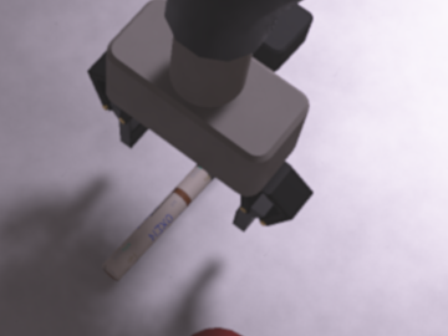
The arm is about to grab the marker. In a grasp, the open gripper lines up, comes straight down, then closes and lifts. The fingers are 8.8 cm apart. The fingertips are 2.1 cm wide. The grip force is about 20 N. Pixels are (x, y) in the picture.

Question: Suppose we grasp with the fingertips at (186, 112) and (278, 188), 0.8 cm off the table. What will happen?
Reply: It's held firmly, and lifts cleanly.
